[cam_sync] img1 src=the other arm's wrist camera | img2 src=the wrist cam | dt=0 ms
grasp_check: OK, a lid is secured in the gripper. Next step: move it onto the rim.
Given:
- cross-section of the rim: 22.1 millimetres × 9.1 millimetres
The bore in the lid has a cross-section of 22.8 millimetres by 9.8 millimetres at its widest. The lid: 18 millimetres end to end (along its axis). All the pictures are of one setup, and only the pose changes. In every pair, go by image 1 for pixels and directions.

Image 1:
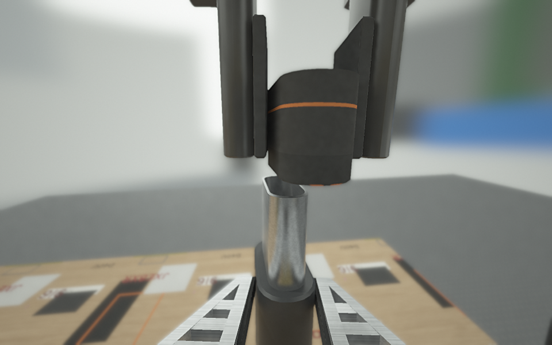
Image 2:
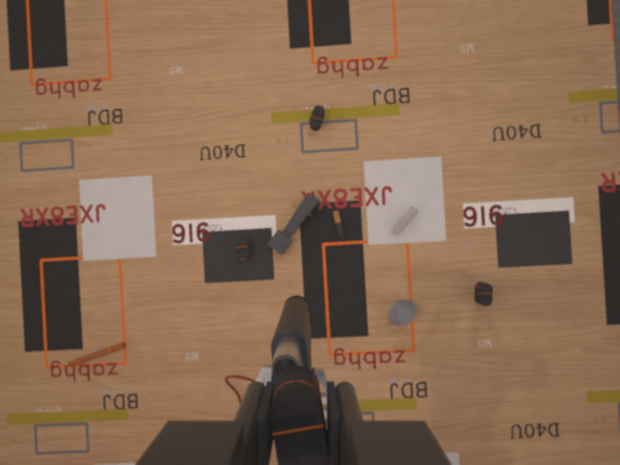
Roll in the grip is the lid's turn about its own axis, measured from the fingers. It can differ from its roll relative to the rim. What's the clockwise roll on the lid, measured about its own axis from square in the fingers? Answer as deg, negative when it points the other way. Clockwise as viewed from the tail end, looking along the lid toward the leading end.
-9.6

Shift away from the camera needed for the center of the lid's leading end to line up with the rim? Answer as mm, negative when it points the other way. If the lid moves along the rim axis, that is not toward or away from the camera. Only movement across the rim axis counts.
+4

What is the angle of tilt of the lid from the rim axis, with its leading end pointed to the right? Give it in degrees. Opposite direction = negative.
0.0

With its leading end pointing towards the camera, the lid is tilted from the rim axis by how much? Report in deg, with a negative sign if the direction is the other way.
0.0
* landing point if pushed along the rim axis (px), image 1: (302, 189)
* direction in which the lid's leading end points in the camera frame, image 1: [-0.01, 0.98, 0.21]

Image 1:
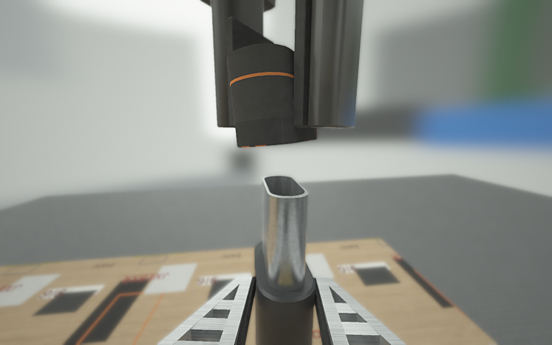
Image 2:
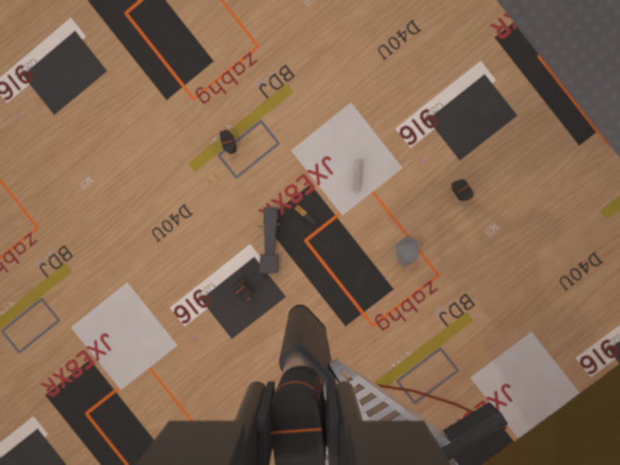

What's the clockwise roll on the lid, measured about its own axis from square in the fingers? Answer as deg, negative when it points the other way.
-6.9

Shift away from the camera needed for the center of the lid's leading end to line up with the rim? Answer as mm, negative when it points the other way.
-2

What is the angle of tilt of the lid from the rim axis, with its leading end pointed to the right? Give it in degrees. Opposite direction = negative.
+5.2

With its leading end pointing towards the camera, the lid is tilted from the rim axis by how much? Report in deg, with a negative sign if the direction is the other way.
+2.4
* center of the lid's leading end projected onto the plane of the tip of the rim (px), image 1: (281, 182)
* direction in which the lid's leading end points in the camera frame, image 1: [0.08, 0.98, 0.16]

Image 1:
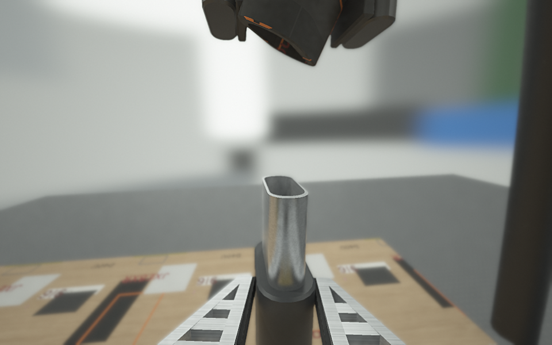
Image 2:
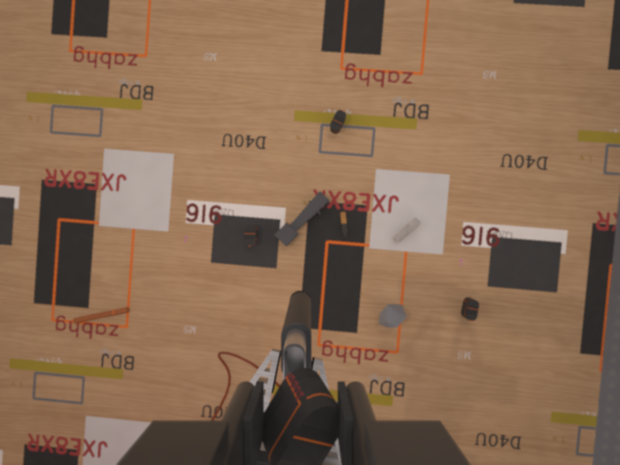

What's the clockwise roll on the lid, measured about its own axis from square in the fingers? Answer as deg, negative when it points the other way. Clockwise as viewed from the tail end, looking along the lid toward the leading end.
+32.7

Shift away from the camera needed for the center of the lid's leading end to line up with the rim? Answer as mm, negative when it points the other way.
-2

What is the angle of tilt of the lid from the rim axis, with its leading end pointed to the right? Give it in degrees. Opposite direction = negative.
-23.7

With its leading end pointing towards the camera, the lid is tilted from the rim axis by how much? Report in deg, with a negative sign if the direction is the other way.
-11.2
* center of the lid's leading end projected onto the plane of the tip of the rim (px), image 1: (280, 182)
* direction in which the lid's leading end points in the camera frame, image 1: [-0.40, 0.84, 0.37]
